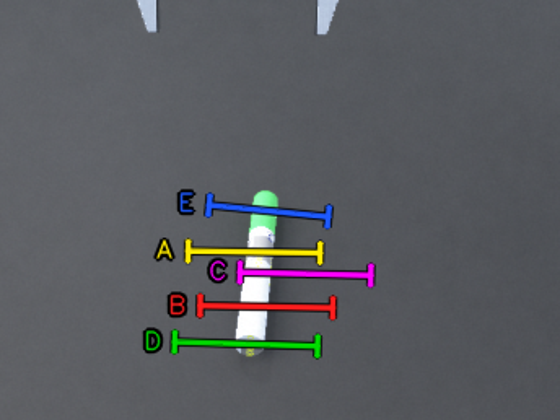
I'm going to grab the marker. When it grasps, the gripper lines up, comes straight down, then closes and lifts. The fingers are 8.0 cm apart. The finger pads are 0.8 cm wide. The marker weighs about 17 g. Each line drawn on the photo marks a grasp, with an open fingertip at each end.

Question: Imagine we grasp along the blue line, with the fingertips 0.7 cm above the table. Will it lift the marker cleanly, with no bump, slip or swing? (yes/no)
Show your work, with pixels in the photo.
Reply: Open fingertips: [209, 205] and [328, 216]
Way in: clear.
The fingers overlap it by 0.9 cm from their tips.
Width at the pads: 1.6 cm
Once gripped, the pads press on it head-on.
Weight: about 17 g
Center of mass: [258, 266], 6.0 cm horizontally from the middle of where it's gripped
The pads can hold that.
Answer: yes
